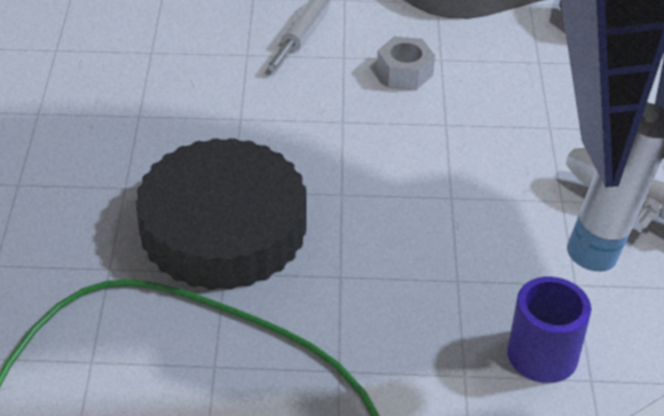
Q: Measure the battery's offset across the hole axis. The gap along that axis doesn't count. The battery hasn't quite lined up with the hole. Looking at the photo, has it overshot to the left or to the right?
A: It has overshot to the right.

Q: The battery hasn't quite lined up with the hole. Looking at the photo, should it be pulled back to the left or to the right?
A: It should be pulled back to the left.

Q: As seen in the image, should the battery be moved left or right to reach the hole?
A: Left

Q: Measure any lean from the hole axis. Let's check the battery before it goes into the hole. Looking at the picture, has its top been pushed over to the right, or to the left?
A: Right

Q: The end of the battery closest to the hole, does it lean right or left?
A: It leans left.

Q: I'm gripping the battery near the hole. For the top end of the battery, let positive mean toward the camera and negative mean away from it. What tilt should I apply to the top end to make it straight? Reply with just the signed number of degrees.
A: 3

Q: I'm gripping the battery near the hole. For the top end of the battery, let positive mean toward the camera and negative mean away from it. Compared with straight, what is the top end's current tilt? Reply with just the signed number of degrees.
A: -3

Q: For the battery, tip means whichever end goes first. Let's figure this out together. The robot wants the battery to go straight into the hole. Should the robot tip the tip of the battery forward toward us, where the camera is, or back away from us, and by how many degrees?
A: Back away from us, 3 degrees.

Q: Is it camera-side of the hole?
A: Yes.

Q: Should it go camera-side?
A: No.
